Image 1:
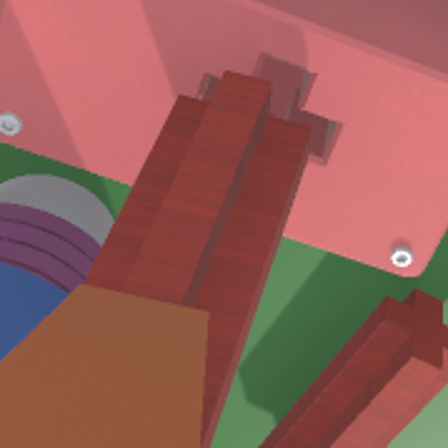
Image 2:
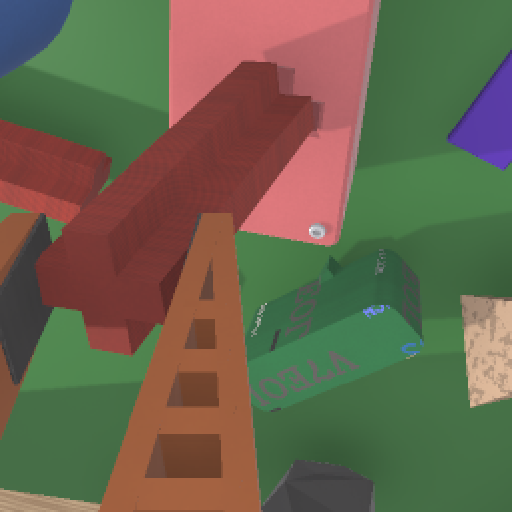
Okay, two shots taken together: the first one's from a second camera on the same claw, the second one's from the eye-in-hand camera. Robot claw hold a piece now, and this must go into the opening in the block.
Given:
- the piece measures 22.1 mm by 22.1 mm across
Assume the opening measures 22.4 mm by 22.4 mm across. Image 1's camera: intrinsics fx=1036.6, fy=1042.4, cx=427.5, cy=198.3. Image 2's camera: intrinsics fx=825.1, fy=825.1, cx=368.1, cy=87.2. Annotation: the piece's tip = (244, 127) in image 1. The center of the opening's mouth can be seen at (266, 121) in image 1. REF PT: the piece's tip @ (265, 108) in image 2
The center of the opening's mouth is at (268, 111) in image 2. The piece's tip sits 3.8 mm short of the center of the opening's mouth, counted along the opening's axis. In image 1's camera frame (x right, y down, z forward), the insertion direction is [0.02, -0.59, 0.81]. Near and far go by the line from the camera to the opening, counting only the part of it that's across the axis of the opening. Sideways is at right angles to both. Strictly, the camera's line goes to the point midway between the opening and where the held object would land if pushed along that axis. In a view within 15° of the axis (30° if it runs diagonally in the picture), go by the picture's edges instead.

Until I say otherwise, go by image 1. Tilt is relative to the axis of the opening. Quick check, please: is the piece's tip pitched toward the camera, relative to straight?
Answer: Yes
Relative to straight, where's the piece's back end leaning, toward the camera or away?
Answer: It's leaning away from the camera.
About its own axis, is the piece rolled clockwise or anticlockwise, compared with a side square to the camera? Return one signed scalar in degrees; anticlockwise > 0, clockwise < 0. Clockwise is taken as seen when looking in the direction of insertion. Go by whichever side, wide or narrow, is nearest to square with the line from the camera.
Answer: +13
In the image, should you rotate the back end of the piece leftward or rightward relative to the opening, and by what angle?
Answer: Rightward, 4°
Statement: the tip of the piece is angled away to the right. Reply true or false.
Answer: true
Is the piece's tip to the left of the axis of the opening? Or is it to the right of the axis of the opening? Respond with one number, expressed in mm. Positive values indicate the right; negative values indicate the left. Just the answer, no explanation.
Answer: -3.2
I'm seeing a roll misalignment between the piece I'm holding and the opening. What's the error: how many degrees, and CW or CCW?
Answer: 12° CCW
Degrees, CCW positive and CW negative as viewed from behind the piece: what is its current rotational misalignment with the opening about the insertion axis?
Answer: 12°
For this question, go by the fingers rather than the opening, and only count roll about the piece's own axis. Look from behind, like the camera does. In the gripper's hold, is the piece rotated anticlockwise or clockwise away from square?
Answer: It's rotated anticlockwise by 3 degrees.
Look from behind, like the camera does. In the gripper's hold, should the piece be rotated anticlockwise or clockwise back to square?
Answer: It should be rotated clockwise by 3 degrees.
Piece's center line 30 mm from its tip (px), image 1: (188, 261)
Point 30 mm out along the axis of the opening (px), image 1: (236, 231)
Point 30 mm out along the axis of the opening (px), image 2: (234, 193)
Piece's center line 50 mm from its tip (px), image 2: (147, 238)
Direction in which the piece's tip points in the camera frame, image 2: [0.28, -0.41, 0.87]
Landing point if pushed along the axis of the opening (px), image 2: (269, 99)
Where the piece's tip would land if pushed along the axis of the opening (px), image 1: (248, 115)
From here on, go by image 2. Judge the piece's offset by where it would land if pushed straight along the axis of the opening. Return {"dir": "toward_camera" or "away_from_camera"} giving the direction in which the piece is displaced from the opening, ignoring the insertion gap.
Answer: {"dir": "toward_camera"}
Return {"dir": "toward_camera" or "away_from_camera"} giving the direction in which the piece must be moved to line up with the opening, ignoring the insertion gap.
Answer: {"dir": "away_from_camera"}
